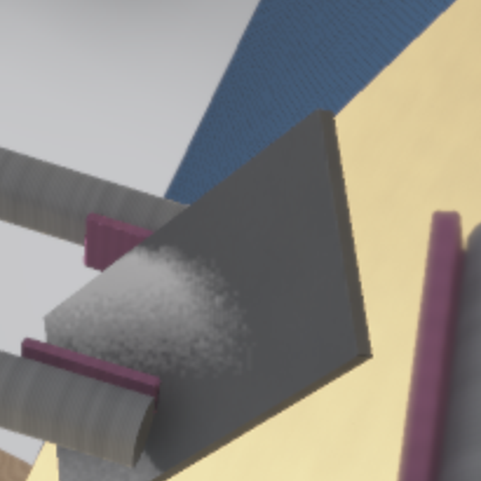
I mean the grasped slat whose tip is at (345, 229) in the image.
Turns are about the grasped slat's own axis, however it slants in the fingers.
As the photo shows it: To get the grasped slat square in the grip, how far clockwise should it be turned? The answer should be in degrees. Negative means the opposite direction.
31

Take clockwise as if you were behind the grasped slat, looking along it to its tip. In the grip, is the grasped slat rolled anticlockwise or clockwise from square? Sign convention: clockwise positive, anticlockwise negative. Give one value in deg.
31
